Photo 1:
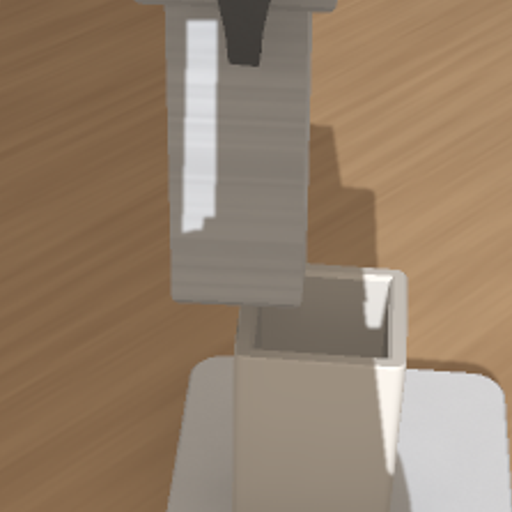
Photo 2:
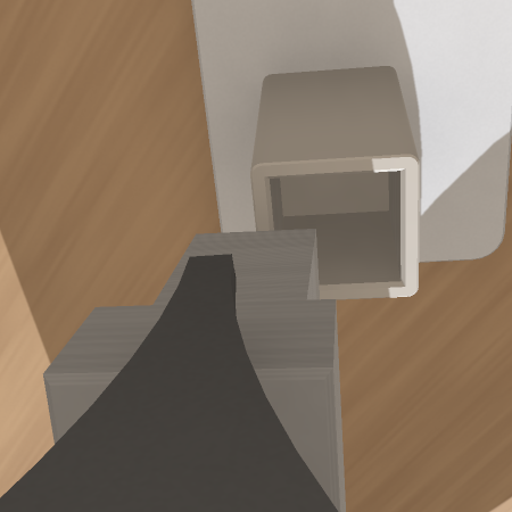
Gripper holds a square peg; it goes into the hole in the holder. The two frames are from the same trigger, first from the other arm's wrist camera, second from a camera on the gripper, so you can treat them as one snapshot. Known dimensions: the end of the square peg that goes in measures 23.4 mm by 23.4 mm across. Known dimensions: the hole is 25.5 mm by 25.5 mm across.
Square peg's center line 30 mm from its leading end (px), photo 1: [241, 122]
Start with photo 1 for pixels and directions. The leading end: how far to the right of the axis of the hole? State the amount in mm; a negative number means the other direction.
-15.9
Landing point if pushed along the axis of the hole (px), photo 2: [262, 262]
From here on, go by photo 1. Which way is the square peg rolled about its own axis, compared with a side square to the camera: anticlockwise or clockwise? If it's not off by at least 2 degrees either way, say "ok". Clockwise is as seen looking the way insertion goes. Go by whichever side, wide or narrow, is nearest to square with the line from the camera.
Clockwise
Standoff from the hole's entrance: 9.1 mm
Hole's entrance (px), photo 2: [337, 233]
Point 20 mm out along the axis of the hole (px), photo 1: [329, 222]
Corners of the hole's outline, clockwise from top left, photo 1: [263, 269], [389, 278], [387, 356], [253, 346]
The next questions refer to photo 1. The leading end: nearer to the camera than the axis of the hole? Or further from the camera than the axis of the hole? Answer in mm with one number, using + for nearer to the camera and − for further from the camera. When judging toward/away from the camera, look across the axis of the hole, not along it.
5.3
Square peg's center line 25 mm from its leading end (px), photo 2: [246, 335]
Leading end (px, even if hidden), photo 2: [260, 286]
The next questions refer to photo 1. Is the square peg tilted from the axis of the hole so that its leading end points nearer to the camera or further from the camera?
Nearer
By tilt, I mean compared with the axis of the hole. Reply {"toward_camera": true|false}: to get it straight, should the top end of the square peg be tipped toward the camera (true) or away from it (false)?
{"toward_camera": true}
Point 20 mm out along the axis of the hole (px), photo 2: [340, 287]
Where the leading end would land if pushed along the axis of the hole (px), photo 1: [240, 323]
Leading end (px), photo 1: [241, 284]
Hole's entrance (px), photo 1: [323, 311]
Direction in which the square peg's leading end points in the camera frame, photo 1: [-0.04, 0.85, 0.53]
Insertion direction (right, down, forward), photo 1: [-0.07, 0.70, 0.71]
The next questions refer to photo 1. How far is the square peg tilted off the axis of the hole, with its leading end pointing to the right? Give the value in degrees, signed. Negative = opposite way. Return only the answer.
1
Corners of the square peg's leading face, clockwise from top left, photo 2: [202, 237], [311, 232], [317, 334], [212, 337]
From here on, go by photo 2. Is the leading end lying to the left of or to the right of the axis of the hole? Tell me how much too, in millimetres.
Left, 15.2 mm
